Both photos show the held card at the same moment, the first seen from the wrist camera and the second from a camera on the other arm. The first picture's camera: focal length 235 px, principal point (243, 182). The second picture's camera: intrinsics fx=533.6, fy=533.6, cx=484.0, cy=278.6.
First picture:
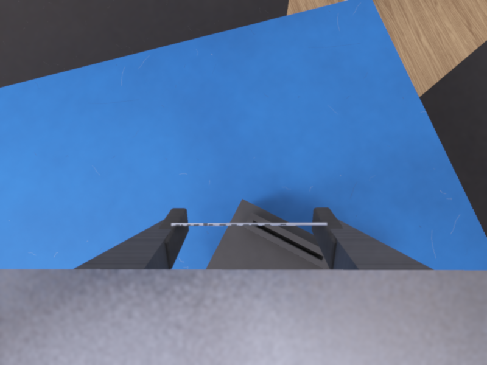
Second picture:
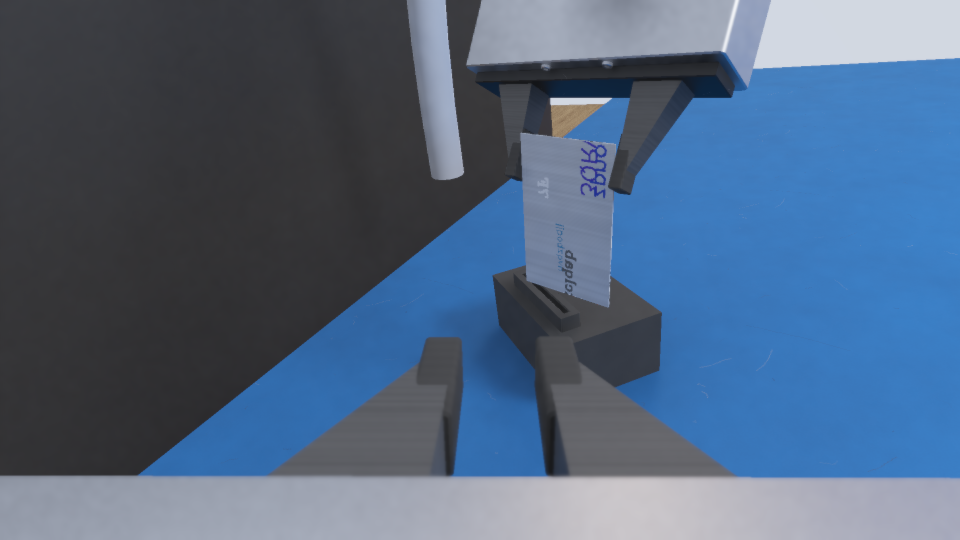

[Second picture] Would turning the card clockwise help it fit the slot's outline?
Yes.

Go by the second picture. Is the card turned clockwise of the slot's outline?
No.

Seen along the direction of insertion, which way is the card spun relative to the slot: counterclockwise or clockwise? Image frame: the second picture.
It's spun counterclockwise.

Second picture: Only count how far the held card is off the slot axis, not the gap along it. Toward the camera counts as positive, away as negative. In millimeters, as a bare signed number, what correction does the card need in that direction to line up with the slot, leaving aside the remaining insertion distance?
-22

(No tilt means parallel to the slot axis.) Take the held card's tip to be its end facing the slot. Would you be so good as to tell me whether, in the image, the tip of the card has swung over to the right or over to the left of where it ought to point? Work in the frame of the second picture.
It has swung 2.9° over to the left.

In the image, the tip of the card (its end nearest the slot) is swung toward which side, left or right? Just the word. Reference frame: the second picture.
left

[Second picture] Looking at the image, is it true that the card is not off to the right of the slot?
No
